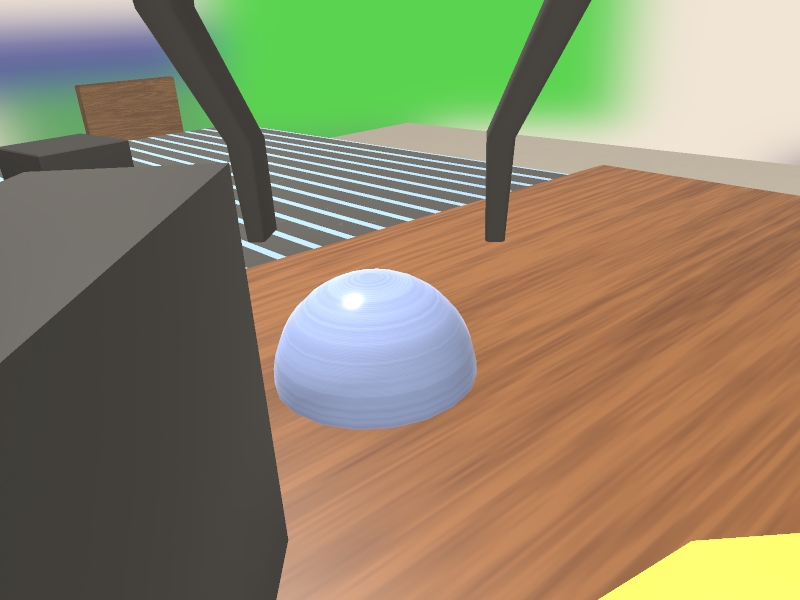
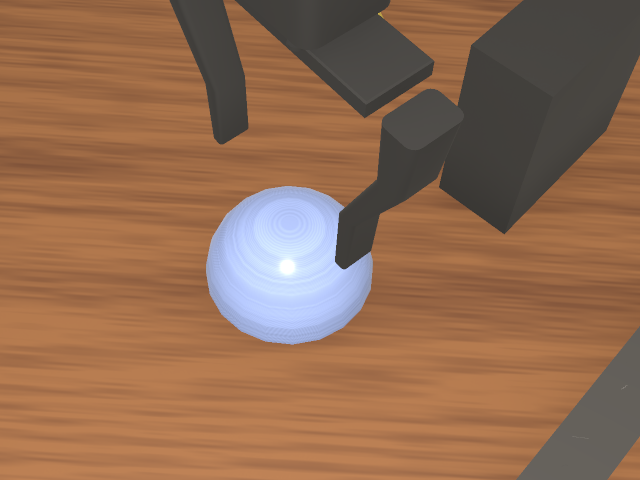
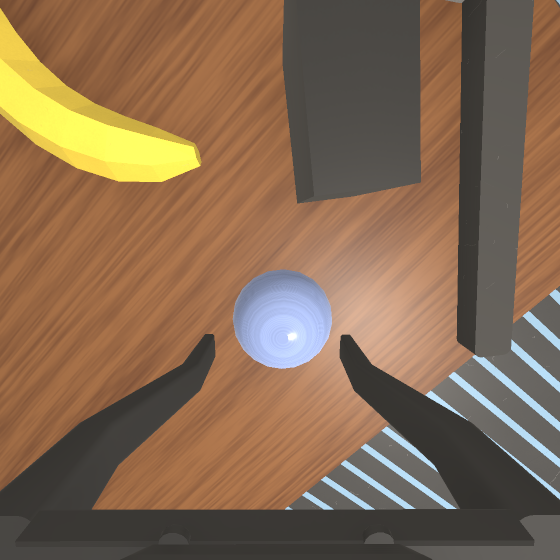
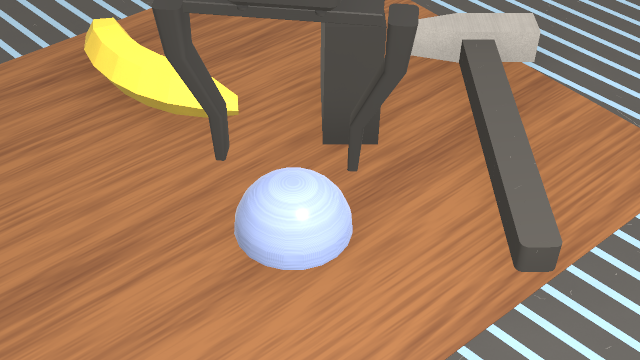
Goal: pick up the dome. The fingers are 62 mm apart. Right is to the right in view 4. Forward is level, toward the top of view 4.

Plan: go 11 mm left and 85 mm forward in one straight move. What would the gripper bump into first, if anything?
The box
